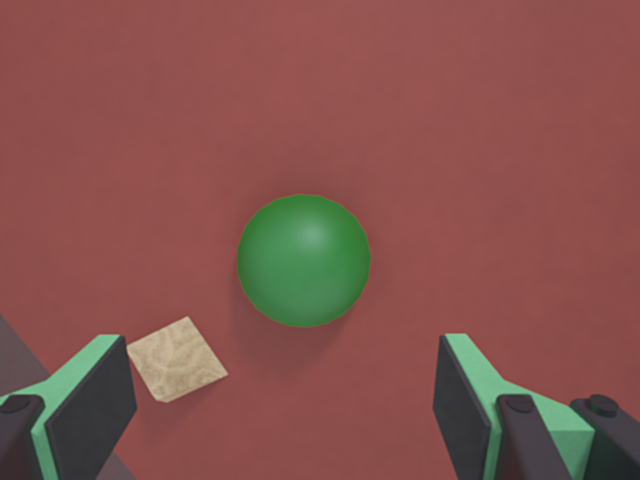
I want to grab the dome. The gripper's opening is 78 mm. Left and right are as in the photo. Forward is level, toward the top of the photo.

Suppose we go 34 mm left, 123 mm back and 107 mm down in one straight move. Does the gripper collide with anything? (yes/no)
no
